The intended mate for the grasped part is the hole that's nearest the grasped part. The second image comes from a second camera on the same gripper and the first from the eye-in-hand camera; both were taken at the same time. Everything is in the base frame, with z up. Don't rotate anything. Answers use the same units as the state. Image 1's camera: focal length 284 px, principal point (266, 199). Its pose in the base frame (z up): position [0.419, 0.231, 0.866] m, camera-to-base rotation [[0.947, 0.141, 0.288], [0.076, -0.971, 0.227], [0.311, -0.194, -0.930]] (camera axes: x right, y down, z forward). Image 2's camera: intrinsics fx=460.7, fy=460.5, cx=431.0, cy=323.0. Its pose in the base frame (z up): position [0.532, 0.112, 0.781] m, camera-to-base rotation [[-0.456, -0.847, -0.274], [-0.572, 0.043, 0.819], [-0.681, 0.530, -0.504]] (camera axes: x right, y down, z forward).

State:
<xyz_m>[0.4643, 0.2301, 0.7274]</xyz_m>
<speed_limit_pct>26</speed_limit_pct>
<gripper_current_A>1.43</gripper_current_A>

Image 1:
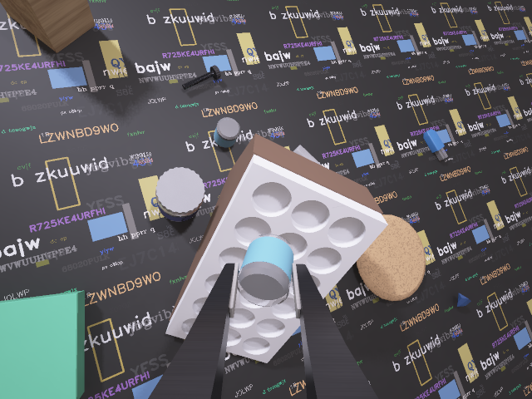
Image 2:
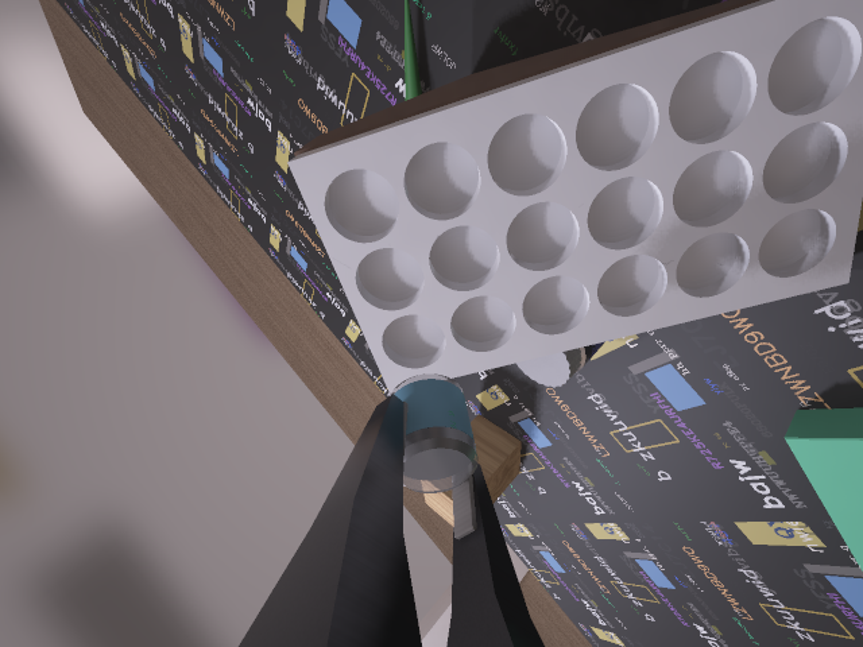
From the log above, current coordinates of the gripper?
[0.4643, 0.2301, 0.7274]
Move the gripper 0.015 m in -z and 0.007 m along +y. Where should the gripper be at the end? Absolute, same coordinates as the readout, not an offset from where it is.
[0.4643, 0.2371, 0.7124]
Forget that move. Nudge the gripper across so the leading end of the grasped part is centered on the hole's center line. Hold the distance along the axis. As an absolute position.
[0.4627, 0.2356, 0.7323]
